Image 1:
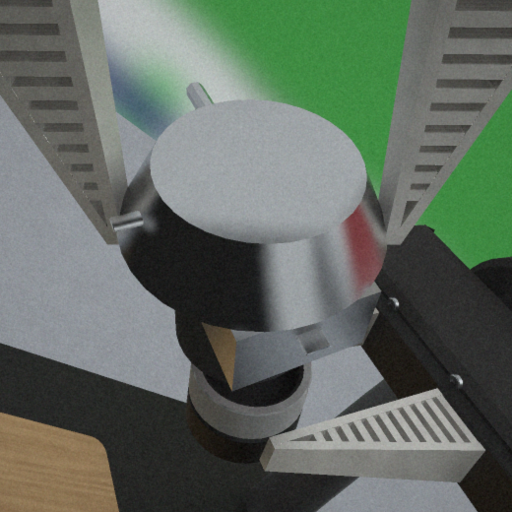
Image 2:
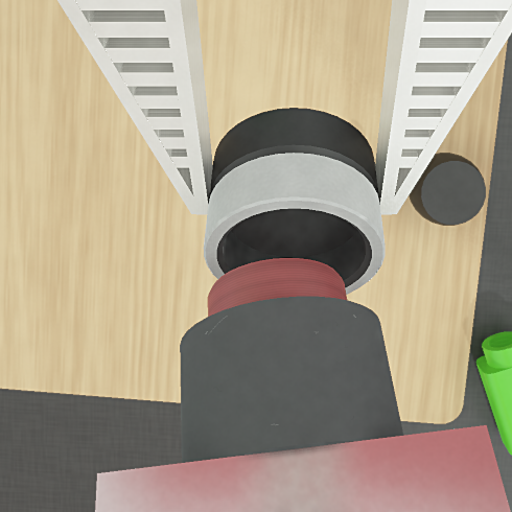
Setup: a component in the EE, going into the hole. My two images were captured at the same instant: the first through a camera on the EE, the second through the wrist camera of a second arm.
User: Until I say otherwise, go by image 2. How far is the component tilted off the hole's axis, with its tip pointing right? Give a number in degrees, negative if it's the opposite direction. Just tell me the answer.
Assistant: -7
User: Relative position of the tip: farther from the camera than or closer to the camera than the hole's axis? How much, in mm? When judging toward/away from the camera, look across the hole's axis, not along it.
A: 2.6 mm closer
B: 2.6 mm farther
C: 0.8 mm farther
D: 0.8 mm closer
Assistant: B
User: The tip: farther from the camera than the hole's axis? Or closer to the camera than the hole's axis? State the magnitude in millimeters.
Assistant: farther, 2.6 mm
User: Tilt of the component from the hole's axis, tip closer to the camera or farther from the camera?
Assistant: closer
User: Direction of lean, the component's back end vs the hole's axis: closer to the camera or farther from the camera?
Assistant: farther
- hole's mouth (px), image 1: (252, 362)
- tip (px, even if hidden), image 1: (241, 342)
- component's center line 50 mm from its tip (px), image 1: (255, 209)
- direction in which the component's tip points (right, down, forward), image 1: [-0.09, 0.68, 0.73]
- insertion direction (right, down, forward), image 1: [-0.15, 0.78, 0.61]
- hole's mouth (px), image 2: (294, 258)
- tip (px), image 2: (275, 289)
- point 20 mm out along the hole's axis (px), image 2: (294, 361)
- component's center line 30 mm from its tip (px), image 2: (295, 470)
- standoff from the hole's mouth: 4.9 mm
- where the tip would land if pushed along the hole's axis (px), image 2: (276, 266)
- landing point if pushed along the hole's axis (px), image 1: (239, 355)
